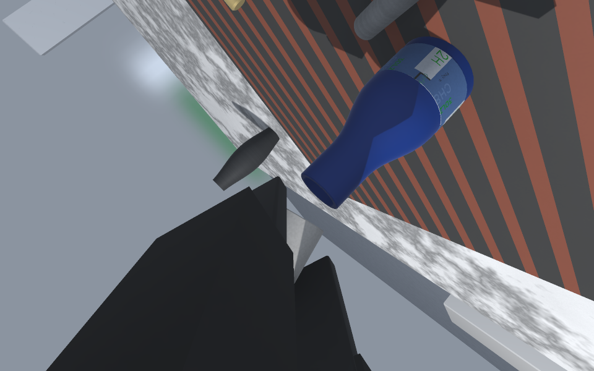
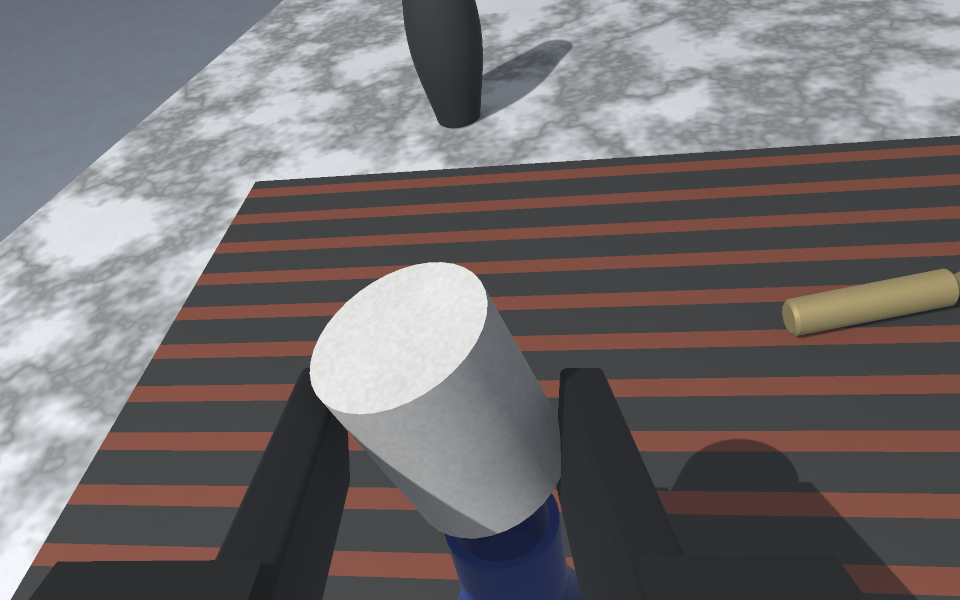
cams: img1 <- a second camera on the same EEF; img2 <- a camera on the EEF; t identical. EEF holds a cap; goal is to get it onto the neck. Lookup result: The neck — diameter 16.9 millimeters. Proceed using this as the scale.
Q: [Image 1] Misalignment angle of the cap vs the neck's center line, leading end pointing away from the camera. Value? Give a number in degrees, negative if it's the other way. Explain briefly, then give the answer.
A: If it were straight, the cap would be seen about 84° from end-on
It's seen about 88° from end-on
Its tail end leans 88 - 84 = 4° away from the camera, so its leading end points towards the camera
So: -4
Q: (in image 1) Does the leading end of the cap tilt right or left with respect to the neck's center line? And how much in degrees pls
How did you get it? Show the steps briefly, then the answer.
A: Leading end at [294, 214]
10 mm back along its center line: [279, 240]
If it were straight, that would be at [273, 235]
The difference has a component of 7.3 px right
At about 3.02 px/mm, that's 7.3 / 3.02 = 2.4 mm
Its tail end leans asin(2.4 / 10) = 14° that way, so its leading end points left
So: 14° left
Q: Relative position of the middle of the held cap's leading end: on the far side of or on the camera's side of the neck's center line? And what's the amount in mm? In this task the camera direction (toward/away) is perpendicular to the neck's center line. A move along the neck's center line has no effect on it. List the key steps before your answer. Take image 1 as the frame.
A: Image 1: leading end at [294, 214], neck at [318, 191]
Image 2: leading end at [488, 462], neck at [500, 517]
Let g be the gap along the axis, d the offset away from image 1's camera, and s the offset to the right in image 1
s ≈ -0.5 mm
In image 1 it looks 11.0 mm out along the axis: 0.98 g + 0.22 d = 11.0
In image 2 it looks 7.5 mm out along the axis: 0.56 g + 0.8 d - 0.21 s = 7.5
Solving: g = 10.9 mm, d = 1.6 mm
So: 1.6 mm to the far side
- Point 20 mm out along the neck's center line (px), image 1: [276, 234]
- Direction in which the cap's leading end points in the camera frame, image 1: [0.51, -0.86, 0.11]
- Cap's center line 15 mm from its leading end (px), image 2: [442, 397]
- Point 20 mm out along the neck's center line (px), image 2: [480, 429]
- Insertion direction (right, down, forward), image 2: [0.15, 0.74, 0.65]
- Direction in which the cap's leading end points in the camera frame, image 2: [0.39, 0.67, 0.63]
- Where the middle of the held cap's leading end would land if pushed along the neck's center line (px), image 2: [498, 507]
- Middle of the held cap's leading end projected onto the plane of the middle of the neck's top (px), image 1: [316, 191]
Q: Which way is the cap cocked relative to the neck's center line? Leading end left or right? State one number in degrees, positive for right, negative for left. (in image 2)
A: 15
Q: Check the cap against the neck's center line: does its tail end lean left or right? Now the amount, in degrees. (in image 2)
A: 15° left
